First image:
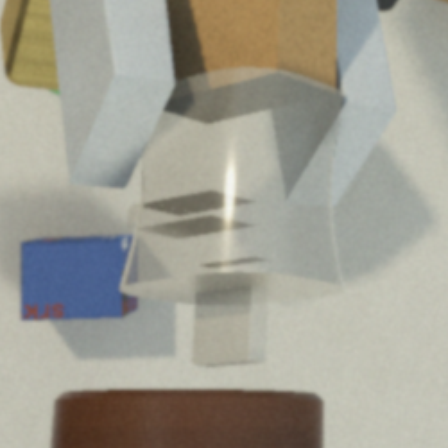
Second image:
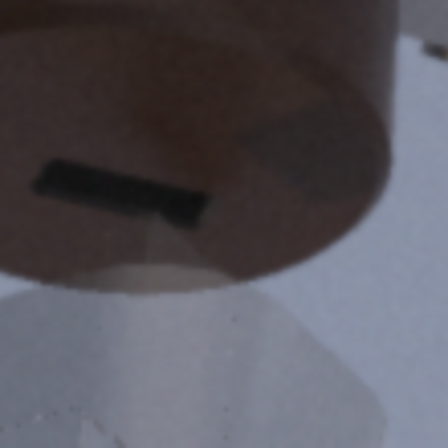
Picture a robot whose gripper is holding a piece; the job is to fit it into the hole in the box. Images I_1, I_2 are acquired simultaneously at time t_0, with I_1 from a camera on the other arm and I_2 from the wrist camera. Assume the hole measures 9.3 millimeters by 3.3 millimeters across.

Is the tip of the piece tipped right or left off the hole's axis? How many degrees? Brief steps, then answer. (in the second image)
Tip at (173, 254)
10 mm back along its center line: (157, 434)
If it were straight, that would be at (155, 437)
The difference has a component of 2.5 px right
At about 19.79 px/mm, that's 2.5 / 19.79 = 0.1 mm
Its back end leans asin(0.1 / 10) = 1° that way, so its tip points left
=> 1° left
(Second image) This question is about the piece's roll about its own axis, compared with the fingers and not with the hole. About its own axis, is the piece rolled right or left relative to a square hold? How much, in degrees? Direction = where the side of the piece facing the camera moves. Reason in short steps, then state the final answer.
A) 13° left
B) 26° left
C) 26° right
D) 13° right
Across its tip, its midline runs from (153, 260) to (194, 248)
Square in the fingers, that would run from (149, 254) to (197, 253)
So it's rolled about 26° left
=> B
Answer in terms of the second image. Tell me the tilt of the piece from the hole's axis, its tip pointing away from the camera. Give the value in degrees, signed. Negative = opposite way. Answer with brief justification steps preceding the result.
If it were straight, the piece would be seen about 62° from end-on
It's seen about 60° from end-on
Its back end leans 62 - 60 = 2° towards the camera, so its tip points away from the camera
=> 2
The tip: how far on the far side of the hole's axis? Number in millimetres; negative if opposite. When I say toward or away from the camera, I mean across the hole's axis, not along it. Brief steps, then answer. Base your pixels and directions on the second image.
The second image: tip at (173, 254), hole at (125, 195)
The first image: tip at (228, 364), hole at (199, 392)
Let g be the gap along the axis, d the offset away from the second image's camera, and s the offset to the right in the second image
s ≈ 2.9 mm
In the second image it looks 2.8 mm out along the axis: 0.87 g + 0.48 d = 2.8
In the first image it looks 2.9 mm out along the axis: 1.0 g + 0.03 d - 0.01 s = 2.9
Solving: g = 2.9 mm, d = 0.6 mm
=> 0.6
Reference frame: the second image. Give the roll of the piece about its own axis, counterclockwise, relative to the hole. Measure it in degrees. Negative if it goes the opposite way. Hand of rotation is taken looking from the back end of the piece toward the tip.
-38
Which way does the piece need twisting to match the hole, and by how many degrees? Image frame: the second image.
Counterclockwise, 38°
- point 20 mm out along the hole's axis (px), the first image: (208, 205)
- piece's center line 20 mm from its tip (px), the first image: (236, 181)
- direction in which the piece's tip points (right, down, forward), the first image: [0.00, 0.92, -0.39]
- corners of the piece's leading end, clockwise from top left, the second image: (112, 223), (154, 211), (233, 284), (192, 296)
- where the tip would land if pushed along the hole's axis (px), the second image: (178, 203)
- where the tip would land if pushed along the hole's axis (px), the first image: (227, 392)
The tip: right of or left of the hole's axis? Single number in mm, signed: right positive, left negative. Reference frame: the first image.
2.9
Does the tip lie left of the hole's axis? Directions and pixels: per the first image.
no
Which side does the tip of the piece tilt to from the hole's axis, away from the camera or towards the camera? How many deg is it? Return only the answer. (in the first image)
2° towards
